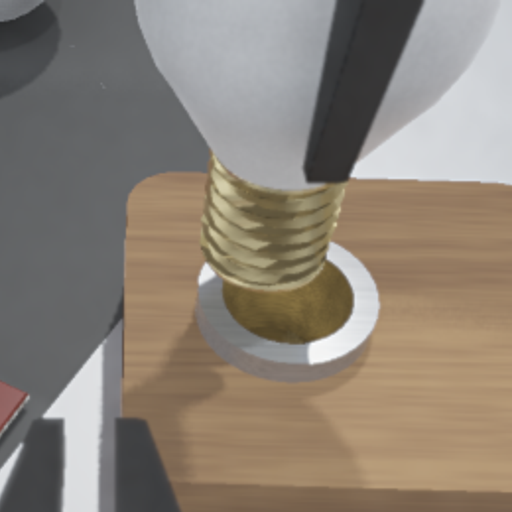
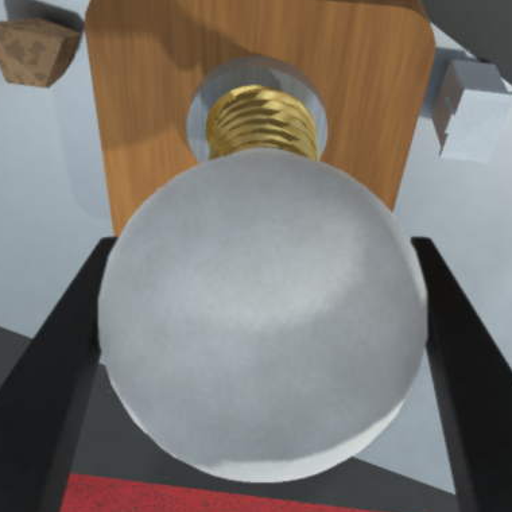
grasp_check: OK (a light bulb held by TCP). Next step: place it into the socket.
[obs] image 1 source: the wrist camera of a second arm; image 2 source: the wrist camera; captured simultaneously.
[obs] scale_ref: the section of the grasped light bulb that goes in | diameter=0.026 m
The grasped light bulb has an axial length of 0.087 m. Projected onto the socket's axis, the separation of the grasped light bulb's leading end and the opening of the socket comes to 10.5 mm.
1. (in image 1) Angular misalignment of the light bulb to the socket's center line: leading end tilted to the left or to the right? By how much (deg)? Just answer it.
0°
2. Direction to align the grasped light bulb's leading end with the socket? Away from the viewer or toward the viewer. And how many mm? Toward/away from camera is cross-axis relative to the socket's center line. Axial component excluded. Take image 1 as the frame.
0 mm
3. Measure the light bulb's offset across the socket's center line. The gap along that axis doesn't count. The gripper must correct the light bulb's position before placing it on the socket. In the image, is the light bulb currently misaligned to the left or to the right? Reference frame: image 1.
To the left
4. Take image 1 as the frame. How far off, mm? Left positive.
7 mm
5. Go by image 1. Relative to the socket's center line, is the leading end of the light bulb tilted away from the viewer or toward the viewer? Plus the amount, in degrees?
Toward, 1°
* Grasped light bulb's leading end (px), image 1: (262,250)
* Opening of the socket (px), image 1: (288,293)
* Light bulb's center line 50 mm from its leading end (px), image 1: (306,16)
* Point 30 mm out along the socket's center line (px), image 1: (314,179)
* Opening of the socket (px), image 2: (257,133)
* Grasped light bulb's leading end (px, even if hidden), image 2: (263,133)
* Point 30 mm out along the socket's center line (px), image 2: (253,203)
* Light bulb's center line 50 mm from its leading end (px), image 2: (264,277)
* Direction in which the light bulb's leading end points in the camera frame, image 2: [-0.02, -0.70, 0.72]
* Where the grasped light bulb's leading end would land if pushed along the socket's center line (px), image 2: (264,111)
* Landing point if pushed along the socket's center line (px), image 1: (255,286)
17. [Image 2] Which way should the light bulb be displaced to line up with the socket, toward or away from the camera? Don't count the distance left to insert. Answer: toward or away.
away
